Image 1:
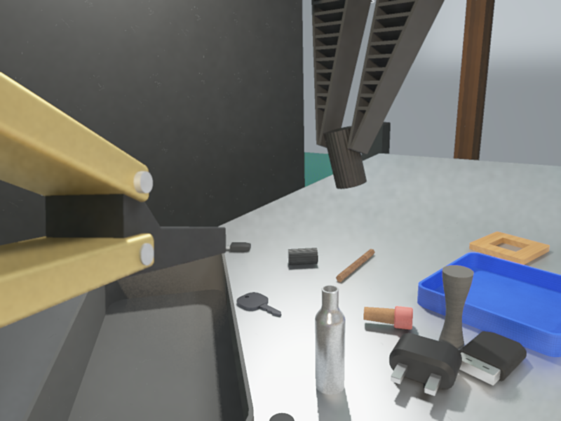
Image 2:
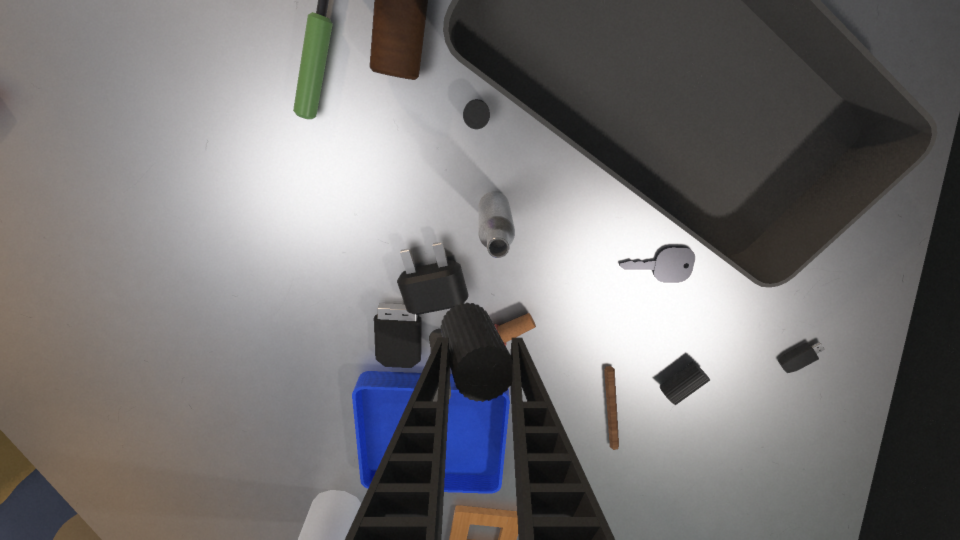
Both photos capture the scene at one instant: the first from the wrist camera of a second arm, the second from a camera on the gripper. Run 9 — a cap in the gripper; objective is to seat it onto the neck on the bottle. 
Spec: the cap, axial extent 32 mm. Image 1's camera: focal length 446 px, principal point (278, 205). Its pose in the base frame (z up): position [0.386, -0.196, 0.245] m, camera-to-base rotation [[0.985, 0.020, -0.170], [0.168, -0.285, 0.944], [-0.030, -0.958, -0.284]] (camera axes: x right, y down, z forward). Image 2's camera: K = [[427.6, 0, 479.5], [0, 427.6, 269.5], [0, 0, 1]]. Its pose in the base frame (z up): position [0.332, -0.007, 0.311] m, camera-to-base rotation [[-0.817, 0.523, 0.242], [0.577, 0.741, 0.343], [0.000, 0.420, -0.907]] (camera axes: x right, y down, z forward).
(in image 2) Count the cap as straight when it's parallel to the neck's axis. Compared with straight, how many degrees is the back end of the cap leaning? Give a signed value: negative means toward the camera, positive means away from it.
-6°

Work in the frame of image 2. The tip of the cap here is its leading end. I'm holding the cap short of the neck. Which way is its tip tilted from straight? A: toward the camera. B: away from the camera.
B

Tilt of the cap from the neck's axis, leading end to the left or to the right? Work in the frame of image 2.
Left

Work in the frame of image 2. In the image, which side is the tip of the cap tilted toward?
Left

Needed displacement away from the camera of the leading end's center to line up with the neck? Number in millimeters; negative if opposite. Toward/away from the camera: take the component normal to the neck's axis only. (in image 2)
-1.0

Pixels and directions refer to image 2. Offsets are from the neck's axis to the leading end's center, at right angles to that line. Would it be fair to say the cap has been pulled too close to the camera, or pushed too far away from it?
pushed

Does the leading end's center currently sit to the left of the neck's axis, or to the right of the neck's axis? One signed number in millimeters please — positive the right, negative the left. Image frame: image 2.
-14.2

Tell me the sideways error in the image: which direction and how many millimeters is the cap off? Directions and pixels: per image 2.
Left, 14.2 mm
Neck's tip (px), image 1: (330, 288)
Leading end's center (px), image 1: (351, 184)
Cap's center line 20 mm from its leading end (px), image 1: (343, 150)
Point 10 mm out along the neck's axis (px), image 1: (330, 274)
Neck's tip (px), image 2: (498, 247)
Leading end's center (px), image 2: (465, 326)
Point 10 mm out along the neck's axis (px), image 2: (499, 255)
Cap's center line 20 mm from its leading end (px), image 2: (476, 353)
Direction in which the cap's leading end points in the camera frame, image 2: [-0.20, -0.31, 0.93]
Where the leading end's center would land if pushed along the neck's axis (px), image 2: (470, 250)
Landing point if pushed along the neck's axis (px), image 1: (349, 295)
